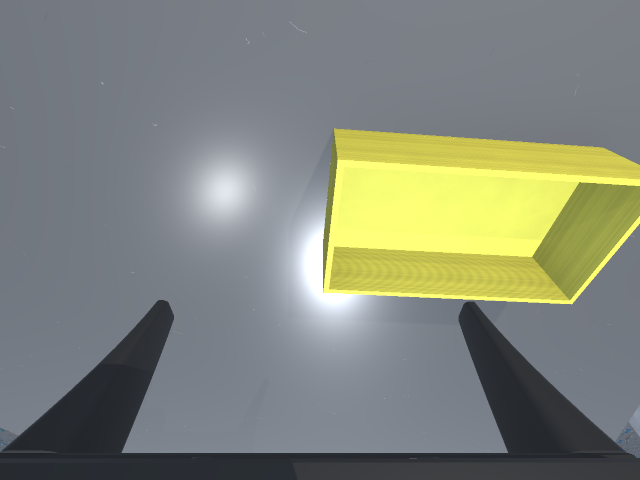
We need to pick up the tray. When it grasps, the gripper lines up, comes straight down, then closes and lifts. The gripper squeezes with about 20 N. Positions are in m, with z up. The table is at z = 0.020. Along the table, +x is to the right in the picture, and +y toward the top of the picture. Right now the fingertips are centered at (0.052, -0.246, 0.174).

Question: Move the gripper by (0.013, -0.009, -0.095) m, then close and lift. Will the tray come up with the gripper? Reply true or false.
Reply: false

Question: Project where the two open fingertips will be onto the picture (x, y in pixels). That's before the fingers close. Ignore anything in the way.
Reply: (261, 191) and (419, 192)

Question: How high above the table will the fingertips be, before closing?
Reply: 0.059 m
